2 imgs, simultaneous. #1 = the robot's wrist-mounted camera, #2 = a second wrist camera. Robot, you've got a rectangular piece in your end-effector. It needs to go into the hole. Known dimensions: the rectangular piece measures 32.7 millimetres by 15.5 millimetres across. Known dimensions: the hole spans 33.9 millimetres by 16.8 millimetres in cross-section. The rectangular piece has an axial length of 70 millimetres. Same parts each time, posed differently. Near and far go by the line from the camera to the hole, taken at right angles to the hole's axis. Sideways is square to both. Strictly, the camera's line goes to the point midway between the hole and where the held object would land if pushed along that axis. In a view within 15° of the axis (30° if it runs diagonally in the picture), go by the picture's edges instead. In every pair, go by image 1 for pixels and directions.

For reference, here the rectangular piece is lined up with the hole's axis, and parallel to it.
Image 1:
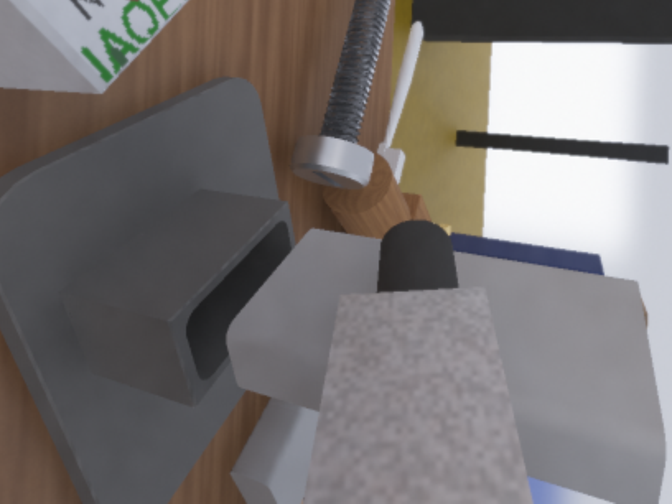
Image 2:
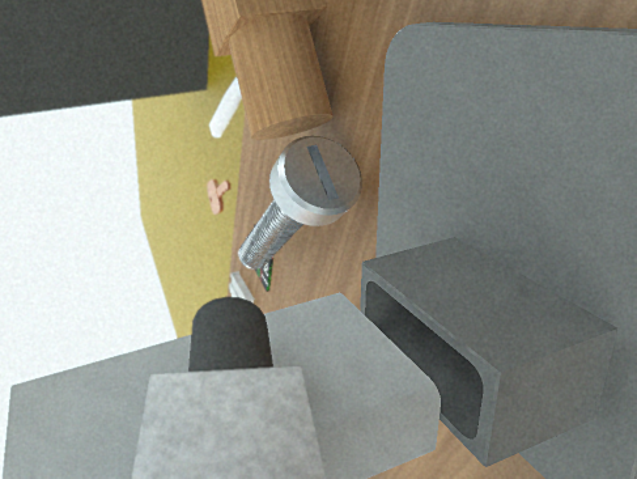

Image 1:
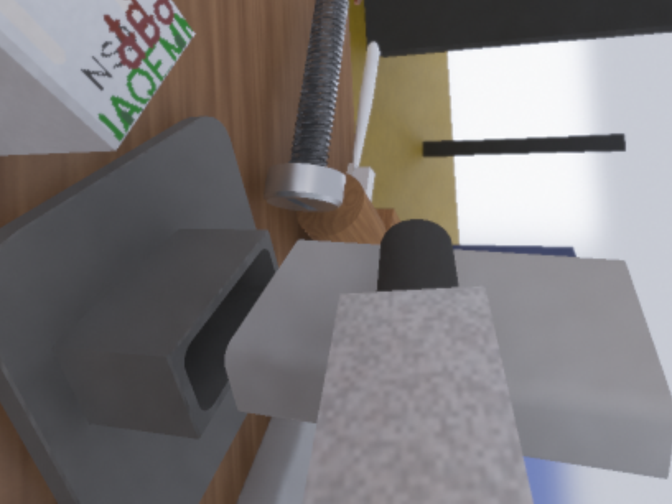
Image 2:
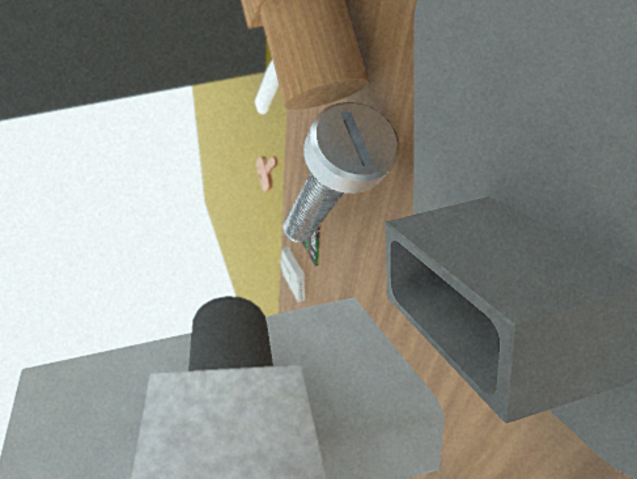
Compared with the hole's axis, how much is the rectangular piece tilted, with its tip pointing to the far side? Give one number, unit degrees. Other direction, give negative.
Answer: -2
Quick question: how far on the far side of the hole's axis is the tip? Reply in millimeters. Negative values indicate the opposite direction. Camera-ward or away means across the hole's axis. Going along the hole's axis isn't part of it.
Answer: -9.0
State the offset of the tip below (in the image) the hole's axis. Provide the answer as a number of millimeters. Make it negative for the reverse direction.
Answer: -1.5
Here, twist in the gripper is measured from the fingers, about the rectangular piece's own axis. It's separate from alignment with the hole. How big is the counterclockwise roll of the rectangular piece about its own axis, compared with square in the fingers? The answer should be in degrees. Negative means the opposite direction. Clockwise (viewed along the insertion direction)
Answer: 0

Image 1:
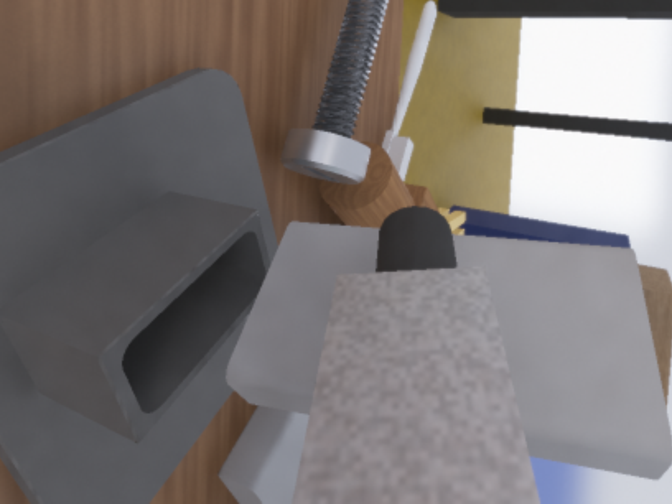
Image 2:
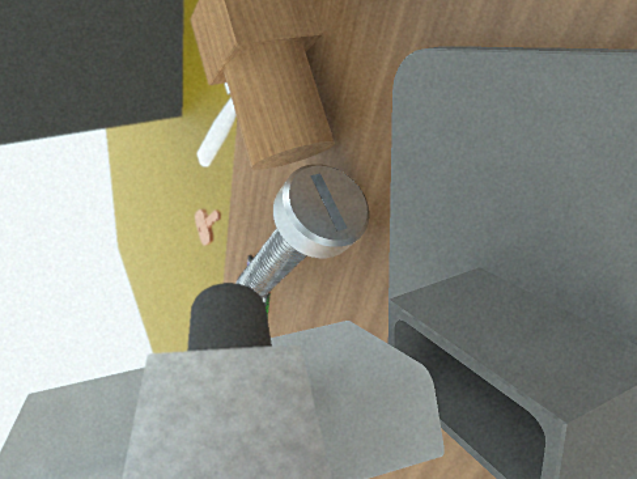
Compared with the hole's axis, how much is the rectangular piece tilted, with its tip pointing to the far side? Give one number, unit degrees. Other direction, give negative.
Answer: -5
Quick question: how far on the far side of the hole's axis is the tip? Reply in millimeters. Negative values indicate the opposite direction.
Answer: 6.5
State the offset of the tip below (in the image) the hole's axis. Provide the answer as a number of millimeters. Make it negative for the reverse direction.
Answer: -4.7
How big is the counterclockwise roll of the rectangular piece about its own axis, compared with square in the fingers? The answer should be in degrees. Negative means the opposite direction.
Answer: 21
